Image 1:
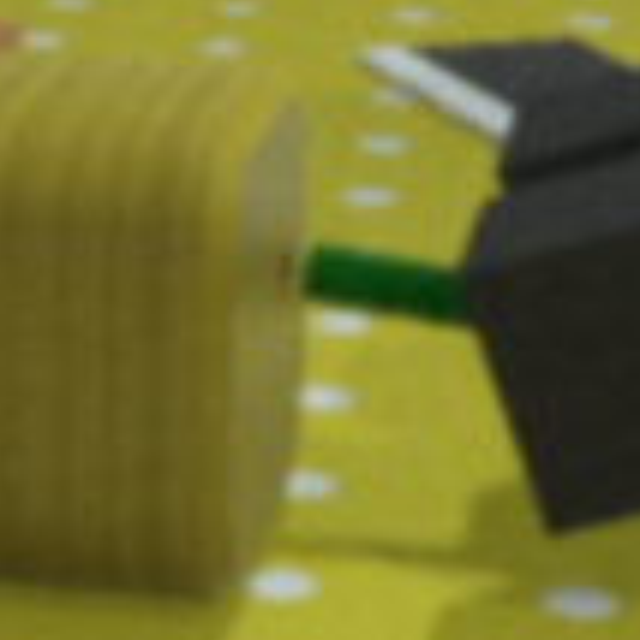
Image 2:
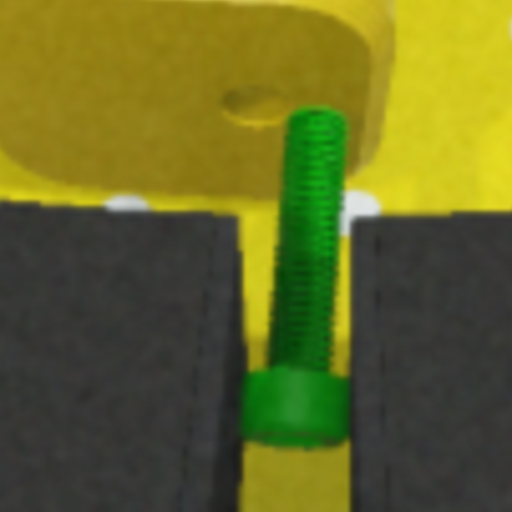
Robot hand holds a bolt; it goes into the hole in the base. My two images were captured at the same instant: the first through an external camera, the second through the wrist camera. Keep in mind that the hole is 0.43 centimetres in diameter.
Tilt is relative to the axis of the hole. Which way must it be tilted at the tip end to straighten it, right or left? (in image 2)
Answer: left
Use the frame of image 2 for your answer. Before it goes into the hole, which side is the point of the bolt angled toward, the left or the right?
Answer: It's angled toward the right.
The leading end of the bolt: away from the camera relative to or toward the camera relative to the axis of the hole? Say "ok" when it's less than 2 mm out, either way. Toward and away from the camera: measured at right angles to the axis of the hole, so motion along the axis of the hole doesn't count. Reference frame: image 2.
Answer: ok
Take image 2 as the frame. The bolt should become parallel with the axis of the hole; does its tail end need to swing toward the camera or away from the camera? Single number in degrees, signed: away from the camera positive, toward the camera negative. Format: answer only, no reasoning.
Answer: -6
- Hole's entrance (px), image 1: (286,285)
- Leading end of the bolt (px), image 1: (309,271)
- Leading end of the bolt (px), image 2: (317,119)
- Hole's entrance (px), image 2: (256,107)
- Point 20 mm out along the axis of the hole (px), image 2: (241,396)
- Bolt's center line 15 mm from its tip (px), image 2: (300,340)
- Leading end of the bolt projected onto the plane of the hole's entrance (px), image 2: (317,110)
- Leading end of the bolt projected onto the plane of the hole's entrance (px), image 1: (297,270)
